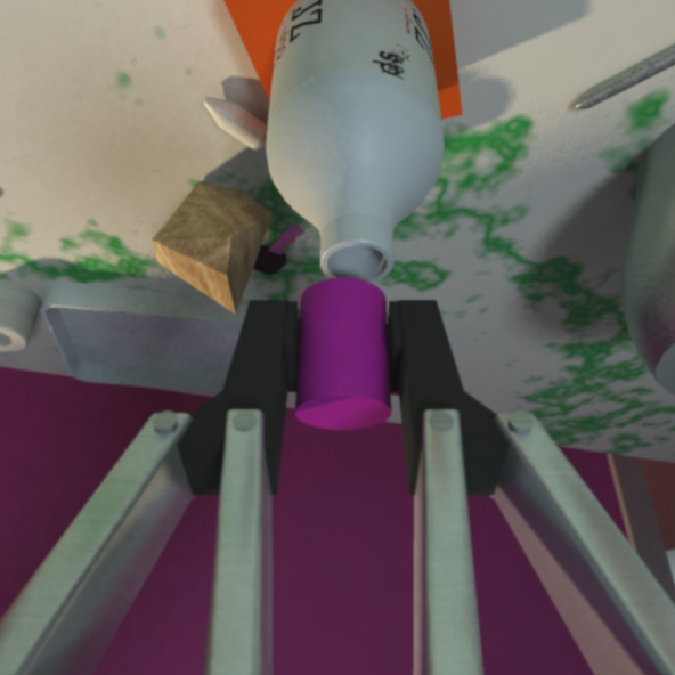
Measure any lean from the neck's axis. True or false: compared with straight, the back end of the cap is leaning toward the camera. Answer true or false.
false
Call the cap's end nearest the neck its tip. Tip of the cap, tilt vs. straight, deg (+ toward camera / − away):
2°
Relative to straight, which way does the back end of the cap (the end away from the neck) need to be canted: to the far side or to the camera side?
Camera side
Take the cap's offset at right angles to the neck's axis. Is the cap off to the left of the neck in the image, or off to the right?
It's off to the left.
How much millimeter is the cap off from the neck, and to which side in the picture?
4 mm to the left
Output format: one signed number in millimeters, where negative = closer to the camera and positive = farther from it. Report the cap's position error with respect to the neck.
6
